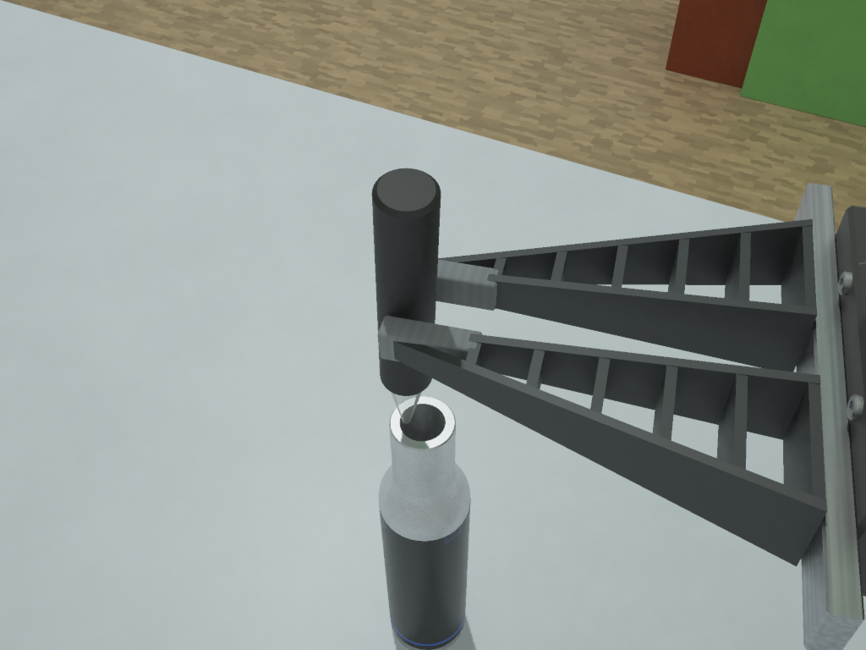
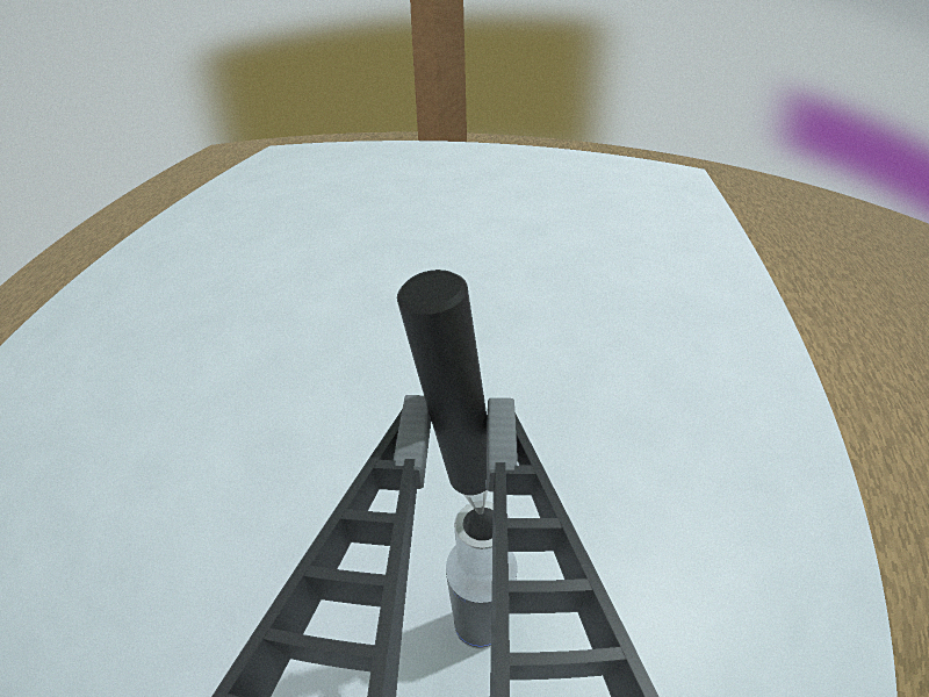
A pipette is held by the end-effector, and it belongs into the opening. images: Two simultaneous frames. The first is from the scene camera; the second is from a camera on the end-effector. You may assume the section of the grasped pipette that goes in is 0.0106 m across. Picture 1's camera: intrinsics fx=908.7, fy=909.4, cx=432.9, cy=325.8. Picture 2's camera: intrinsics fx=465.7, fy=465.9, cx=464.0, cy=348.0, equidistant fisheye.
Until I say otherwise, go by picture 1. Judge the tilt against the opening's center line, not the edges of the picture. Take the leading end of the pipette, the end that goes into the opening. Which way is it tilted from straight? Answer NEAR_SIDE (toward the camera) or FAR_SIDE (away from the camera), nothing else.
FAR_SIDE

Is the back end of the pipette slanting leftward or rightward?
It slants rightward.

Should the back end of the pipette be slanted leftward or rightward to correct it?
It should be slanted leftward.

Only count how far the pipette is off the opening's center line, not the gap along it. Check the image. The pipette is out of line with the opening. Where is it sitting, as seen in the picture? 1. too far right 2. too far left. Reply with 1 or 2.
2

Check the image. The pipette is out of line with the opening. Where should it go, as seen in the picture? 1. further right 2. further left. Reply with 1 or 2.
1
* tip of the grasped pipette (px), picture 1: (406, 420)
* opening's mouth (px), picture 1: (422, 422)
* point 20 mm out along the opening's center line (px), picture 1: (421, 376)
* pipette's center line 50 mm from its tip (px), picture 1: (406, 312)
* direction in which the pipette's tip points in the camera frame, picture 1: [-0.02, 0.58, 0.82]
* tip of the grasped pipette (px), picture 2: (480, 511)
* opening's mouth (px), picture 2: (482, 523)
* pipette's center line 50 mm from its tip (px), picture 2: (459, 420)
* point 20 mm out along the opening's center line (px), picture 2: (482, 491)
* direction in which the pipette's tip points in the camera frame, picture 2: [0.13, 0.72, 0.68]
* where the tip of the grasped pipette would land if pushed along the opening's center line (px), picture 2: (480, 512)
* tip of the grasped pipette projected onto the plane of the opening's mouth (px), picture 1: (406, 421)

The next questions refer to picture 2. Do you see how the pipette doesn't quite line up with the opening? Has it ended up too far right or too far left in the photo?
It's ended up too far left.

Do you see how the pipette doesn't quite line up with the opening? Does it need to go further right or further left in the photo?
It needs to go further right.
